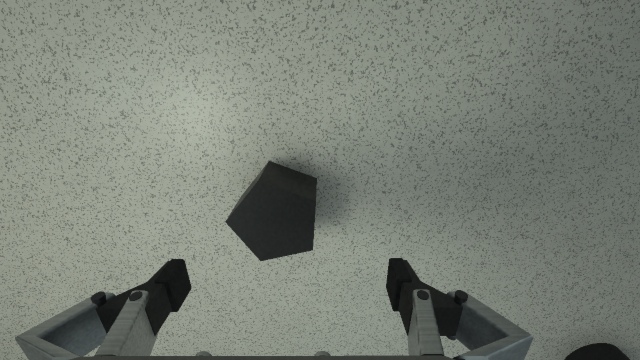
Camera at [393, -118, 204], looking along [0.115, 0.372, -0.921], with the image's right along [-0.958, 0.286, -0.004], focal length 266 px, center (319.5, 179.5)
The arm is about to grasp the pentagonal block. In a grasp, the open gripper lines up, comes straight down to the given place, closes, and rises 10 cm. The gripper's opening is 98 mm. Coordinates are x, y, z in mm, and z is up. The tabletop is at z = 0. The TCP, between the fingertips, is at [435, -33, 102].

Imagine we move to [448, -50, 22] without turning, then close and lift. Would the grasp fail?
No.

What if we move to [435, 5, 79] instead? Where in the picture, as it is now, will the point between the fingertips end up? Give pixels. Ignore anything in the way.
[311, 293]

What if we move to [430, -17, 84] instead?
[308, 270]

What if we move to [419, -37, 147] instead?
[313, 350]

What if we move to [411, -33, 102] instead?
[335, 262]
